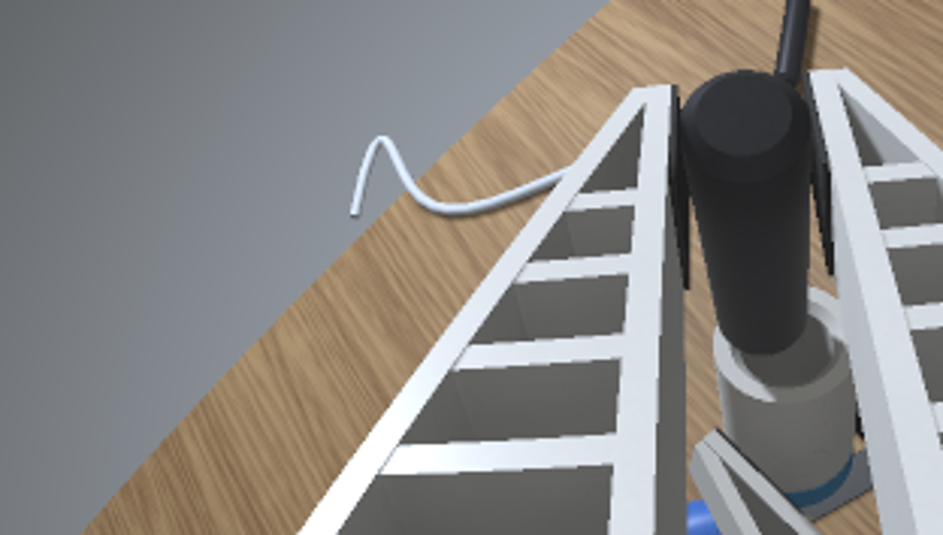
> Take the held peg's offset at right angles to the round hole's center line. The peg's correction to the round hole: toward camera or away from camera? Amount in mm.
Toward camera, 3.7 mm.

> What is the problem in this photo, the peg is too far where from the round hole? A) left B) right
A

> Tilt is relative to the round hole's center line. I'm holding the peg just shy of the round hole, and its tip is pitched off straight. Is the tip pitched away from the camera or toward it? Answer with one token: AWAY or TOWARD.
AWAY
